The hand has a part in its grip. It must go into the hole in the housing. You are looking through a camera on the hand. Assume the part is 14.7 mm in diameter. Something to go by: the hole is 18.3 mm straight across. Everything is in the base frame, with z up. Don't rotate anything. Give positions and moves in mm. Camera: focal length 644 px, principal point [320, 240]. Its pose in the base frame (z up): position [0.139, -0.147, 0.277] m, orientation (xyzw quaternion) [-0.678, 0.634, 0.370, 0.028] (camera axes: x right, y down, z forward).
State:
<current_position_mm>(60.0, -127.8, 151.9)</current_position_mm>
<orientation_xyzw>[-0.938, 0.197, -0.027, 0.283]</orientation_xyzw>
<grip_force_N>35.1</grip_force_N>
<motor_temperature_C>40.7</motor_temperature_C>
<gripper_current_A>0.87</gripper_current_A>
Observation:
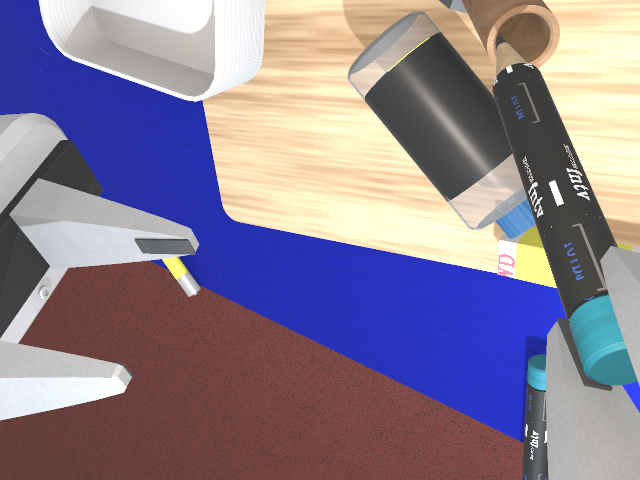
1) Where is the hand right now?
(60.0, -127.8, 151.9)
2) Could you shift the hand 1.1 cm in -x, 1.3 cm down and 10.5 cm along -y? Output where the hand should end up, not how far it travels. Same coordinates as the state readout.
(49.0, -232.8, 138.9)
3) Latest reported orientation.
[-0.938, 0.197, -0.027, 0.283]
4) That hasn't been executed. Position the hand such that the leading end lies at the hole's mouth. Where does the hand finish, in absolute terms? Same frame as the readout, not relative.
(57.7, -133.6, 144.4)
